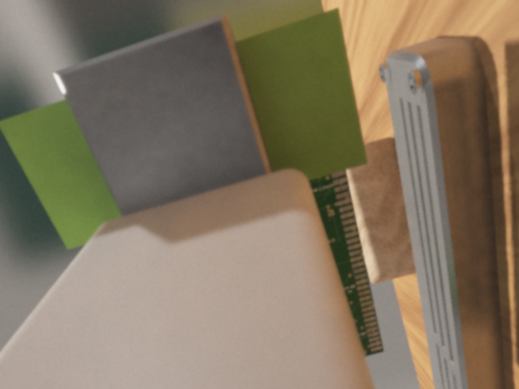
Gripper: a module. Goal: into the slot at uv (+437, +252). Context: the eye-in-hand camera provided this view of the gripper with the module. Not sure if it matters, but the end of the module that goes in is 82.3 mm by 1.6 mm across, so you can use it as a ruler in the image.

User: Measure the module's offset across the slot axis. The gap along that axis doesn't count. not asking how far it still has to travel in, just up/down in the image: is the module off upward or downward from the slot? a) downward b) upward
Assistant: b
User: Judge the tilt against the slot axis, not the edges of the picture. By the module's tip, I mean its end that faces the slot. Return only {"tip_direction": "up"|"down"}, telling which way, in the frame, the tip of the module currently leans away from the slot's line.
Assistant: {"tip_direction": "up"}
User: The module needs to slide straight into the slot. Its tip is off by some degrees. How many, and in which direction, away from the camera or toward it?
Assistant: 3.1 degrees, away from the camera.
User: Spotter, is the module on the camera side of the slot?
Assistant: Yes
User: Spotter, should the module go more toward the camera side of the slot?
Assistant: No
